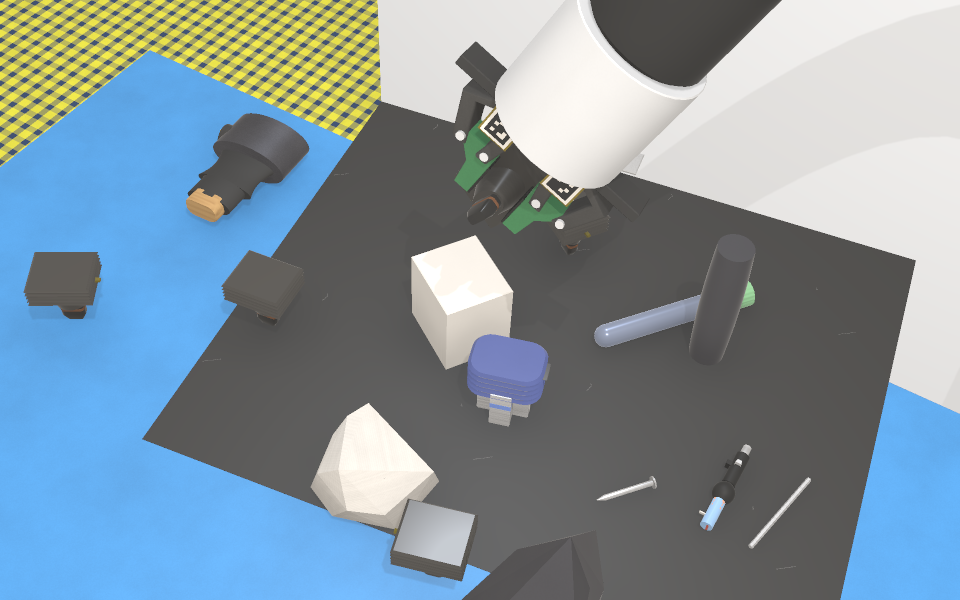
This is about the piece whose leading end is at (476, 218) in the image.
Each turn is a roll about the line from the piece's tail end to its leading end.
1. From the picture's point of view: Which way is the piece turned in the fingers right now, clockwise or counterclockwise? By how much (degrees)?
17° clockwise
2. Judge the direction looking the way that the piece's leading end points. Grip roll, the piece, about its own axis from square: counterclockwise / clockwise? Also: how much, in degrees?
17° counterclockwise
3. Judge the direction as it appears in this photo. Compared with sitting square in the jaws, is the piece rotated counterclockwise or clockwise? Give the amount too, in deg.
17° clockwise
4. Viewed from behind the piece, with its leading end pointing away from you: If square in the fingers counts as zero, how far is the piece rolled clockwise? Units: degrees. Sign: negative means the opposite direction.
-17
